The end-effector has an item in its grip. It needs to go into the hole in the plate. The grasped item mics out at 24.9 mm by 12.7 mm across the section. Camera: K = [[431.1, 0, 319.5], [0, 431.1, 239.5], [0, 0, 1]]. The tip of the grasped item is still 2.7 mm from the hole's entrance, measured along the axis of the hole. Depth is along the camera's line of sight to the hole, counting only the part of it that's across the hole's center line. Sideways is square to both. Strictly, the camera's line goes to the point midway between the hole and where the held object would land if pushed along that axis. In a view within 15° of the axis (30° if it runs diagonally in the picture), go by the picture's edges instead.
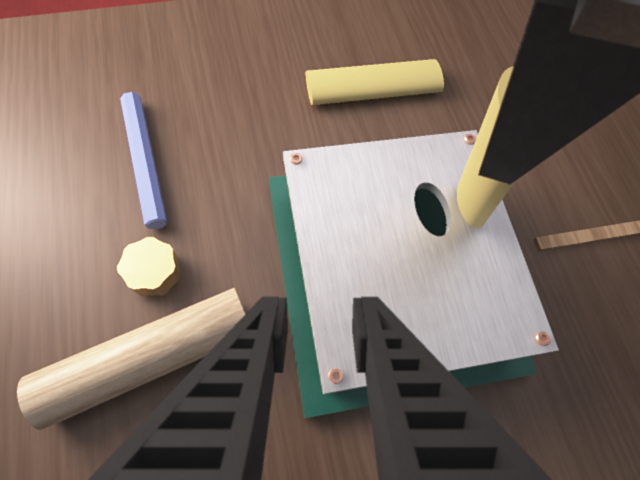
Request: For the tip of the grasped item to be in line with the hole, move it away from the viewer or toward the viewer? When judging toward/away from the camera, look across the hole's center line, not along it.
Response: Toward
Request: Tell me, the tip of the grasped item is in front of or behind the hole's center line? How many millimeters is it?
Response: Behind, 13.3 mm
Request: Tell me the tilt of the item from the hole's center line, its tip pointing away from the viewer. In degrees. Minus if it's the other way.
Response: 15
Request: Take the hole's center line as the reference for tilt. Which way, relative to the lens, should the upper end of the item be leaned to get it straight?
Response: Away from the lens
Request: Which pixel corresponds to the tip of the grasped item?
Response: (472, 202)
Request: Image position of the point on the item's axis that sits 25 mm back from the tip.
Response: (482, 183)
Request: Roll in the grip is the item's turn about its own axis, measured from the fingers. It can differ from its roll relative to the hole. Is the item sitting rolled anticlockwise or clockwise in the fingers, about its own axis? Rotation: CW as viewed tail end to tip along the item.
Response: Anticlockwise
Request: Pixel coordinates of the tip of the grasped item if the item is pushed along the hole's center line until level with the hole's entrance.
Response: (469, 205)
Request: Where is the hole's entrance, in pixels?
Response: (432, 208)
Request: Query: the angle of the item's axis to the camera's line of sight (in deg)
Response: 21°
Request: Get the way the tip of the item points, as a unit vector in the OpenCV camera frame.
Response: [0.17, 0.23, 0.96]
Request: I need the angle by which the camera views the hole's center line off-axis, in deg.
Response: 32°
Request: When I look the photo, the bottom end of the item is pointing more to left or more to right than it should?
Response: right
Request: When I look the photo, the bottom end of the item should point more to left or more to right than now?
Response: left
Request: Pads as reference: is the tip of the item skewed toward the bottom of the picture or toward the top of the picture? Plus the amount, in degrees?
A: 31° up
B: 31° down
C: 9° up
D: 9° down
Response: C
